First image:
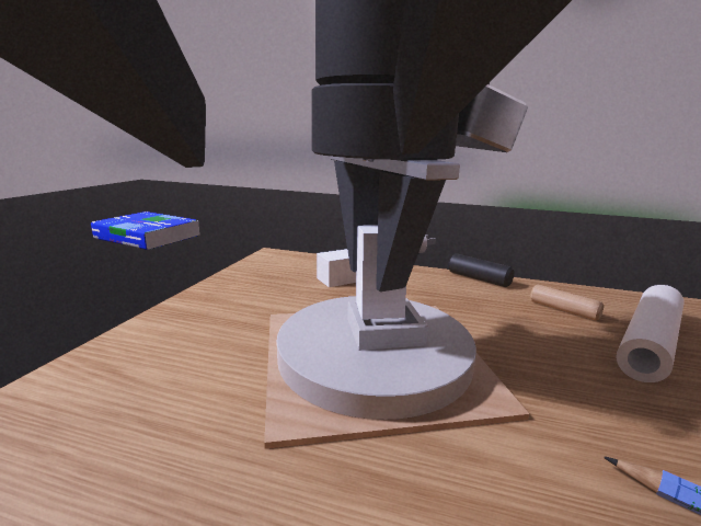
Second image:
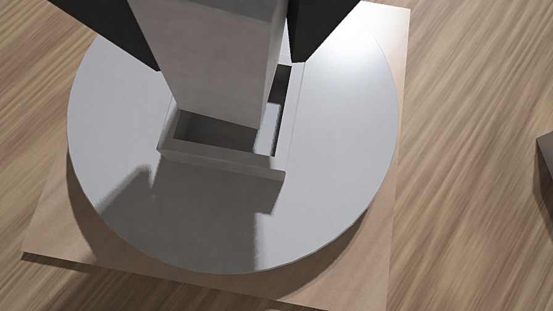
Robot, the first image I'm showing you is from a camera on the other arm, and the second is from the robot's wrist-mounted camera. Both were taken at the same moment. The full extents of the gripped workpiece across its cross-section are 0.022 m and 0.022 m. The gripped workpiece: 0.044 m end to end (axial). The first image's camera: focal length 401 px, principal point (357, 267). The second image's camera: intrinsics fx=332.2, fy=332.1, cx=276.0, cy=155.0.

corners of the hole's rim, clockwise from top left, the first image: (355, 303), (403, 300), (418, 323), (365, 326)
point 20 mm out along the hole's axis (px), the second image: (225, 61)
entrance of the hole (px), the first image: (385, 312)
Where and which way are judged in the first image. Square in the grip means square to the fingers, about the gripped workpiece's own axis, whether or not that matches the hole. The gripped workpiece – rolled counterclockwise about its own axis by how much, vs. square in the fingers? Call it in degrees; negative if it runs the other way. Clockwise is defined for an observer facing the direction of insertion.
-18
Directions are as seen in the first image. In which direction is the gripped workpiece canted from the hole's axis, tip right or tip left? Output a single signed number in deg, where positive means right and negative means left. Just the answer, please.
1
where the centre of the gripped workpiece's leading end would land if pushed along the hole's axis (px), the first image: (379, 314)
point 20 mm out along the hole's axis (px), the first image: (387, 277)
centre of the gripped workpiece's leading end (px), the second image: (230, 83)
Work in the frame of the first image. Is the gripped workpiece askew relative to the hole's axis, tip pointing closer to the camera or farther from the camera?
closer
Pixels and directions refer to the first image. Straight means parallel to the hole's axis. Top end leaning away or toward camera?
away
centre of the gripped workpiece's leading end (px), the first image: (379, 310)
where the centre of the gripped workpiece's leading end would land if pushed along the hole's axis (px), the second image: (231, 87)
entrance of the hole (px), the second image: (234, 101)
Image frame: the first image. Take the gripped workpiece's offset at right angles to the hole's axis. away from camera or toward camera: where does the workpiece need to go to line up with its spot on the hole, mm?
away from camera, 3 mm
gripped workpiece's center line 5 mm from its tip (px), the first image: (379, 301)
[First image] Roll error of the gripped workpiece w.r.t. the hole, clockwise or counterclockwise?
clockwise
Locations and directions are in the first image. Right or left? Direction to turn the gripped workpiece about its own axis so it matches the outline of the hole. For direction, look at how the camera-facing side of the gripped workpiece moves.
right
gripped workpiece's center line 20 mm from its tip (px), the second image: (226, 40)
